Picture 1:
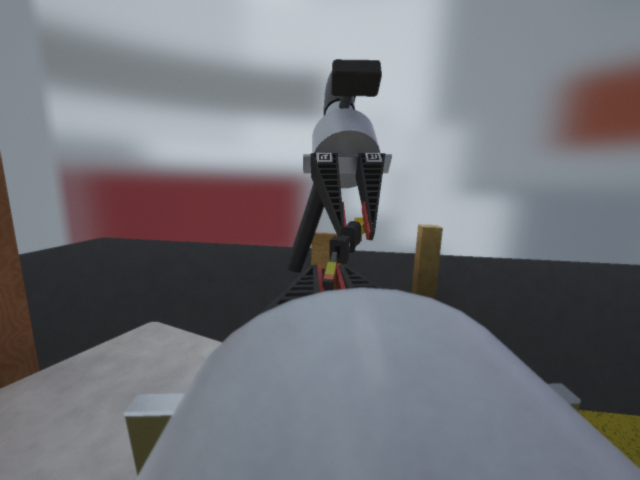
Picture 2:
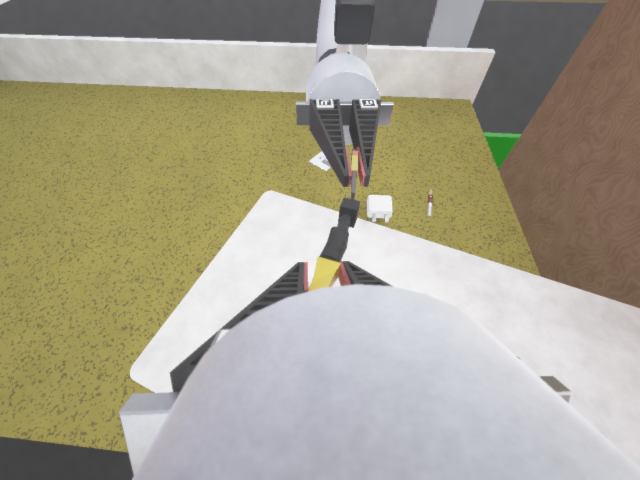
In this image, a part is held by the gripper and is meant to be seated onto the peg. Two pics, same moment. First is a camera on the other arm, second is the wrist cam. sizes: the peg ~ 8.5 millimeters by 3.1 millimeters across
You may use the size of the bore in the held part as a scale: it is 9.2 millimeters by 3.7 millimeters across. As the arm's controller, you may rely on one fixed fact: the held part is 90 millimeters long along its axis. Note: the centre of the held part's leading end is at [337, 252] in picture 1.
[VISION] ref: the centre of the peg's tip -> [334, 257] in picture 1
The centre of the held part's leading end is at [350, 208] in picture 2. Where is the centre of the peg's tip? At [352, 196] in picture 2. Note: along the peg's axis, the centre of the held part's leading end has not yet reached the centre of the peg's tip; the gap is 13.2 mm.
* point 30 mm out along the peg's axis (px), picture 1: [337, 246]

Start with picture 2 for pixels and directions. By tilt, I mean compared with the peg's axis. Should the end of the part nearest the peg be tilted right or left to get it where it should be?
left

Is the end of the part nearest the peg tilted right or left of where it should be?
right
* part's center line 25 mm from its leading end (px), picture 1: [345, 242]

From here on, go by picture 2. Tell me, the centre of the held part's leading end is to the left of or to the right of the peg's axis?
left

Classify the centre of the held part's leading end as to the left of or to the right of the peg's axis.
left

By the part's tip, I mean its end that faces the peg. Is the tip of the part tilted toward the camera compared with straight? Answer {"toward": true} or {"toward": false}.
{"toward": false}
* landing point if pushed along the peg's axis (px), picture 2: [351, 196]

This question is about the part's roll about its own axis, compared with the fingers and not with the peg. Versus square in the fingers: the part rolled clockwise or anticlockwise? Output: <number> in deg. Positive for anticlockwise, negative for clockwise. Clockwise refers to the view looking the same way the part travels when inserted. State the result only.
-1
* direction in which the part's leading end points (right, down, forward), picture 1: [-0.32, 0.27, -0.91]
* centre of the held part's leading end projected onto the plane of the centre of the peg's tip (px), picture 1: [336, 257]
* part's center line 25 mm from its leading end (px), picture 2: [341, 231]

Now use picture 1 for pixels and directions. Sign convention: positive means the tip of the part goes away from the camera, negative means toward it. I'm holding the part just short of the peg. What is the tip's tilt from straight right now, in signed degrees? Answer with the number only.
4

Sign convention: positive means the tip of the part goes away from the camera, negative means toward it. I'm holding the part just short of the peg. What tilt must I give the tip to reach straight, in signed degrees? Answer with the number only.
-4
